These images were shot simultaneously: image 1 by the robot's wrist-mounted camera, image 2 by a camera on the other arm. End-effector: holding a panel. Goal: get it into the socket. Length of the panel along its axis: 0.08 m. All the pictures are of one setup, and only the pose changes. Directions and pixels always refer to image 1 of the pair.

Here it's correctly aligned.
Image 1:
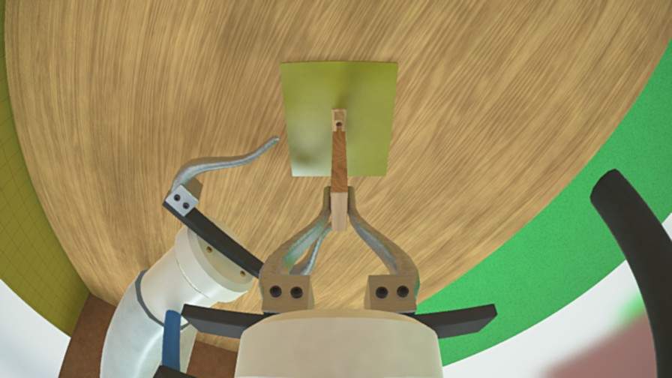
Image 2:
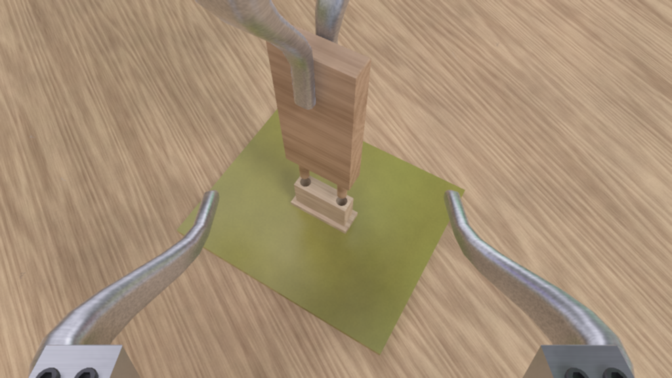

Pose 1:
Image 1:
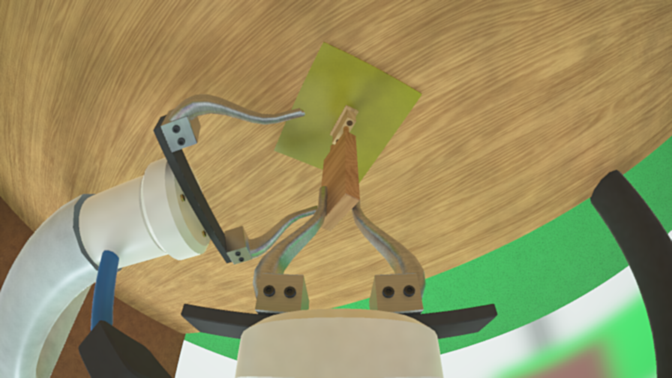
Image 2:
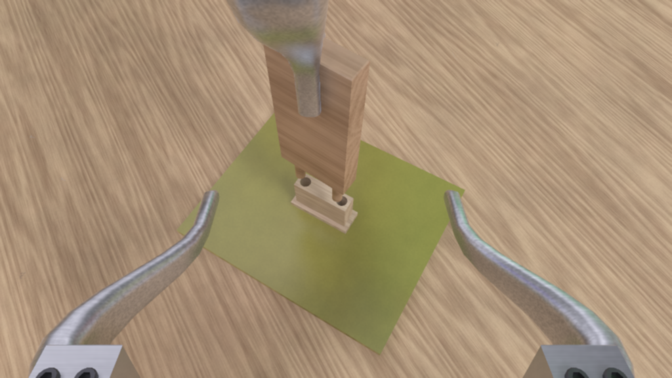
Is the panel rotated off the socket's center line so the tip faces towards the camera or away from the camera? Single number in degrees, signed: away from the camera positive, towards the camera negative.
-1
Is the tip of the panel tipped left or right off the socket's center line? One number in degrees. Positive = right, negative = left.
1
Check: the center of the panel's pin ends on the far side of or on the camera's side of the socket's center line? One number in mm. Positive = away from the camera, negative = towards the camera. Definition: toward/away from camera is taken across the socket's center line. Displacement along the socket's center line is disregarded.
-2
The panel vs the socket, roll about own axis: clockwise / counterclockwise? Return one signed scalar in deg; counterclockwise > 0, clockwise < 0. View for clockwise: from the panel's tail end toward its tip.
-4
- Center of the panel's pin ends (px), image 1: (339, 137)
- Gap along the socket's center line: 11 mm
